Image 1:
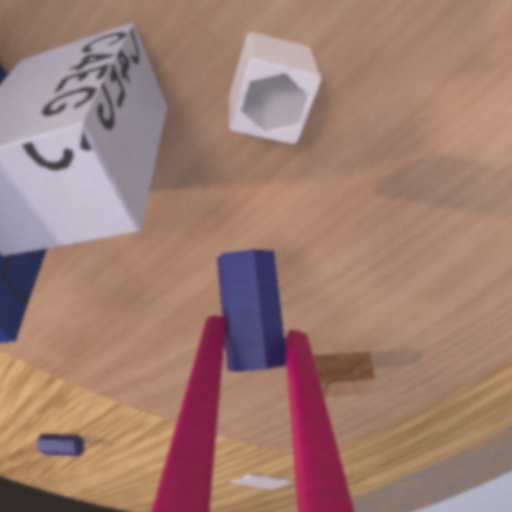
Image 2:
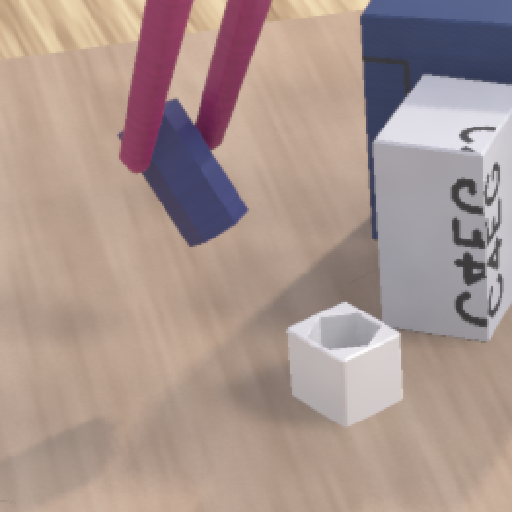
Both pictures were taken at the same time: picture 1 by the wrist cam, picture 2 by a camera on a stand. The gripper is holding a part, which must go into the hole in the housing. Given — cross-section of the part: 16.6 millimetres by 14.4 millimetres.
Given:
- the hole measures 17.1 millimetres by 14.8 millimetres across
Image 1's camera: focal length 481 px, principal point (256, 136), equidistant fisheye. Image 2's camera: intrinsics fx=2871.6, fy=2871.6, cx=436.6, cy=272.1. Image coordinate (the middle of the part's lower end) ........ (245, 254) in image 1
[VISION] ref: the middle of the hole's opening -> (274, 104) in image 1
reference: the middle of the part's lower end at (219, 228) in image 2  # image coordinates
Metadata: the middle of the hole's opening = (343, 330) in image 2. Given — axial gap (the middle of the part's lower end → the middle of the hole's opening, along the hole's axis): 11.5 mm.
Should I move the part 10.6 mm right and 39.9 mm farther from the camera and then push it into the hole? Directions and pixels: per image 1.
No. That move goes the wrong way. Swing the part's rear end 33 deg closer to the camera, pivoting on its leading end. Turn it 2 deg clockwise, as seen from its rear end. Shift the part 10.6 mm right and 39.9 mm closer to the camera. Then push it straight in.
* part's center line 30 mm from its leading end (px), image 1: (256, 362)
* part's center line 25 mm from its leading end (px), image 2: (162, 140)
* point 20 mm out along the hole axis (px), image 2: (338, 255)
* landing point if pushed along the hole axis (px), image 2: (222, 271)
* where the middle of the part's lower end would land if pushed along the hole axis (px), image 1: (244, 225)
